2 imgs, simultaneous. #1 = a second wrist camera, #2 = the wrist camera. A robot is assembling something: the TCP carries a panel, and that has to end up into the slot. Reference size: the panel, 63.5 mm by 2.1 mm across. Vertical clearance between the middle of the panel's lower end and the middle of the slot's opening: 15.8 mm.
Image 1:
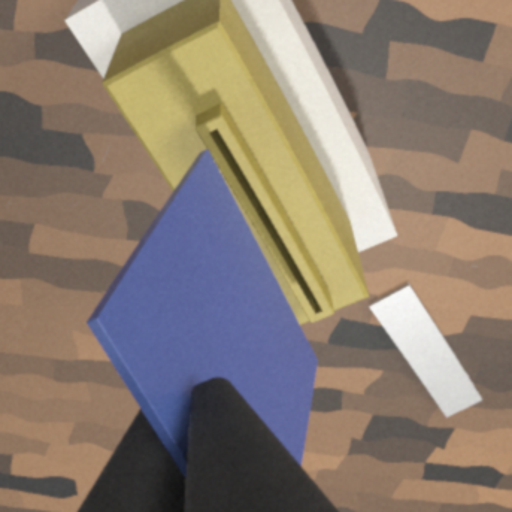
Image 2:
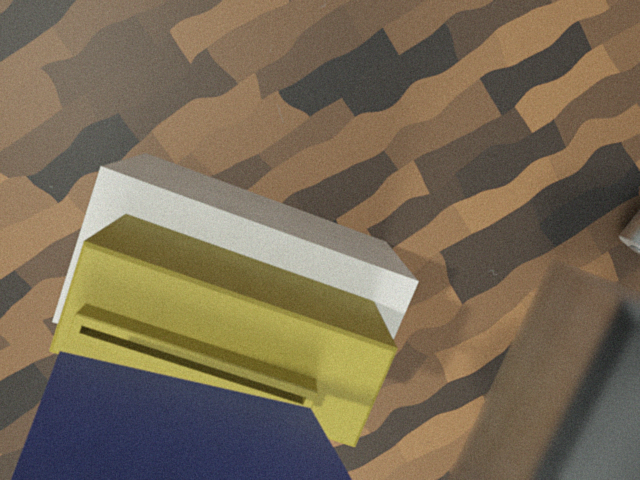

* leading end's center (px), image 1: [262, 260]
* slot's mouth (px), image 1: [270, 227]
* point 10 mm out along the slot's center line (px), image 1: [272, 246]
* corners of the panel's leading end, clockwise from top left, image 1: [201, 154], [209, 150], [316, 358], [309, 360]
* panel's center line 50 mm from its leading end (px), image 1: [228, 365]
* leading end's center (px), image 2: [192, 384]
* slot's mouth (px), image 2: [195, 366]
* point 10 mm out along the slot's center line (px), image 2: [190, 382]
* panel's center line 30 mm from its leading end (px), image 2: [204, 448]
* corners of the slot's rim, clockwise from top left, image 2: [82, 325], [305, 397], [302, 404], [80, 333]
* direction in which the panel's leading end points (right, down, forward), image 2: [-0.28, -0.19, 0.94]
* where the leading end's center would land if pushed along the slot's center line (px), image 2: [201, 358]
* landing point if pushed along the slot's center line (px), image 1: [260, 229]
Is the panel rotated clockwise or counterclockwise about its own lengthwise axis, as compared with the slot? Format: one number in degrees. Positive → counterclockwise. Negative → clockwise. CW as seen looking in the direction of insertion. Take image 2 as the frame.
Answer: 0
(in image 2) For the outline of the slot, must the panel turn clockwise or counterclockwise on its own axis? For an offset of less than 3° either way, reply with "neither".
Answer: neither
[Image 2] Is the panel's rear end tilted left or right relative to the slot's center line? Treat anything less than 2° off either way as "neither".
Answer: right
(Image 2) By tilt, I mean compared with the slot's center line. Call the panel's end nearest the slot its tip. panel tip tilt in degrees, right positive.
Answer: -11
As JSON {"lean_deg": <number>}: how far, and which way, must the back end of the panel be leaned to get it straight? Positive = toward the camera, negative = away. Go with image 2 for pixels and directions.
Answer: {"lean_deg": -5}
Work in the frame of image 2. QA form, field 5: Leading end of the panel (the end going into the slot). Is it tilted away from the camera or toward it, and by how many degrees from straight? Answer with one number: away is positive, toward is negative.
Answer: 5°
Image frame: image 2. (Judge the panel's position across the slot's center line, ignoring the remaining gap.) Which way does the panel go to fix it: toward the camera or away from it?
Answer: Away from the camera, 3 mm.
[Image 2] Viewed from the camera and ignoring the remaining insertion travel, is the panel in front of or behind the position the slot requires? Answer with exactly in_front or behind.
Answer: in_front
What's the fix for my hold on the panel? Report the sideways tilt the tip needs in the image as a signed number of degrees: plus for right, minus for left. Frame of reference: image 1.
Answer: -9°
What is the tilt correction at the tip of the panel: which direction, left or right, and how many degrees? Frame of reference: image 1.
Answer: Left, 9°
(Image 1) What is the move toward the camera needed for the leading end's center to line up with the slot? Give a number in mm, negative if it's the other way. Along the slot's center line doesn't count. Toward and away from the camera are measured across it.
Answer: 0
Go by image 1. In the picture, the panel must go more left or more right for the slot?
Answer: More right
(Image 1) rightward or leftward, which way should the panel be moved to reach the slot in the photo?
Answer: rightward
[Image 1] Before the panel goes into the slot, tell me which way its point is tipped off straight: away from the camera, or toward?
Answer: Away
